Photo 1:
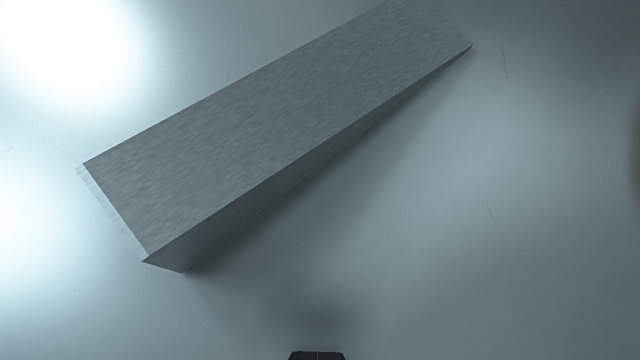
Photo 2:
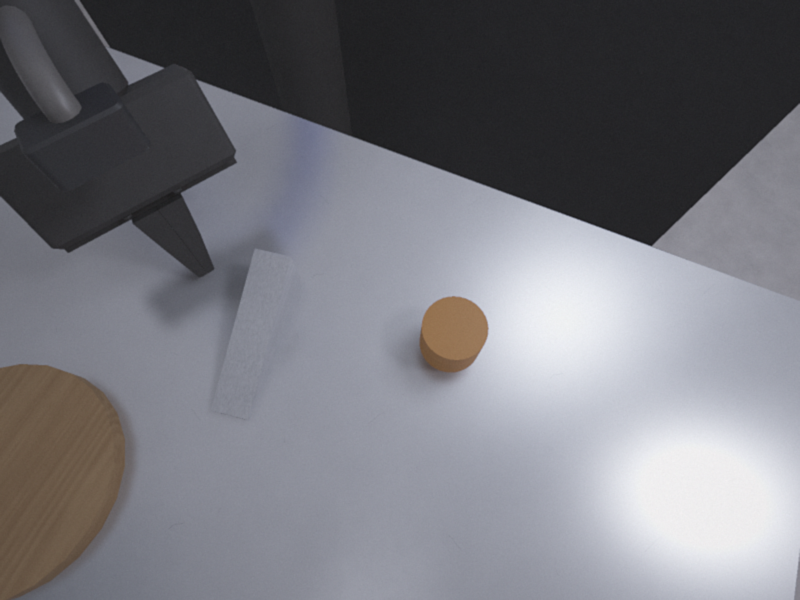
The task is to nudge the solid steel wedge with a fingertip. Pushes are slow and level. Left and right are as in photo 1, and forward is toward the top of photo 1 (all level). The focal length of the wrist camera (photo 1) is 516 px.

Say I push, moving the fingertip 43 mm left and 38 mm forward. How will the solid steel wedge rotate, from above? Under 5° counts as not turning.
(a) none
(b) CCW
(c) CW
c

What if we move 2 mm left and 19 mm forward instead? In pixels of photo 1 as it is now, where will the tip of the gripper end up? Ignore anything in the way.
(310, 280)

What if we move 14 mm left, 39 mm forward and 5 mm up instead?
(262, 205)
